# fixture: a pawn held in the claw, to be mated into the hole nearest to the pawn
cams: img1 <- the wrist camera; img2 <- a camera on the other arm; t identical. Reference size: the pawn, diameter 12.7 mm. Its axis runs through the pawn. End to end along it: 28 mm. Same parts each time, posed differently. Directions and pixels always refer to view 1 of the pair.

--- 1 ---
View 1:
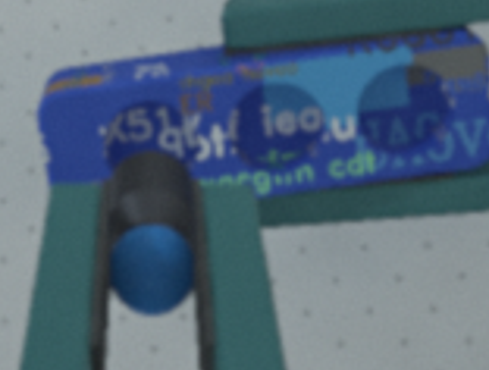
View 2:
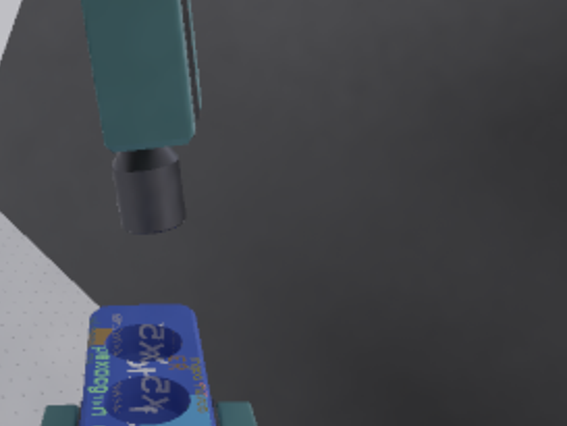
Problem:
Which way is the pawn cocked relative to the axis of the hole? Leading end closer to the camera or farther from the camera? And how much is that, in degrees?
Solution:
Closer, 7.0°
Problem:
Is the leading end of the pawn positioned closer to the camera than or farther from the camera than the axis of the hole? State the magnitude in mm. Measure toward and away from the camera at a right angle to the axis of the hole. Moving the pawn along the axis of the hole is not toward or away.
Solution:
Closer, 2.5 mm

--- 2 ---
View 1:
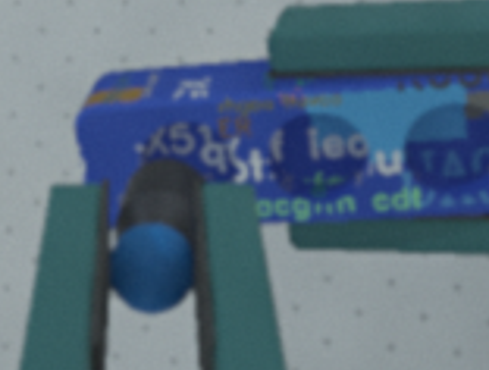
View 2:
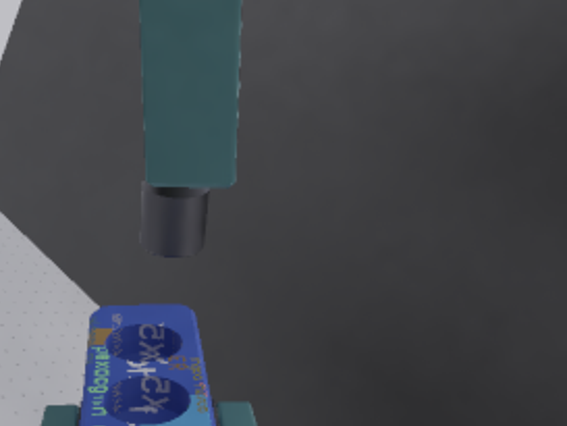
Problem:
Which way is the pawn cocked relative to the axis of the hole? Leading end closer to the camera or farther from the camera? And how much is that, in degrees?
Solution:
Farther, 5.0°
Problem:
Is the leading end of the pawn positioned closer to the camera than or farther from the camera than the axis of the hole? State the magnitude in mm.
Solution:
Closer, 5.7 mm
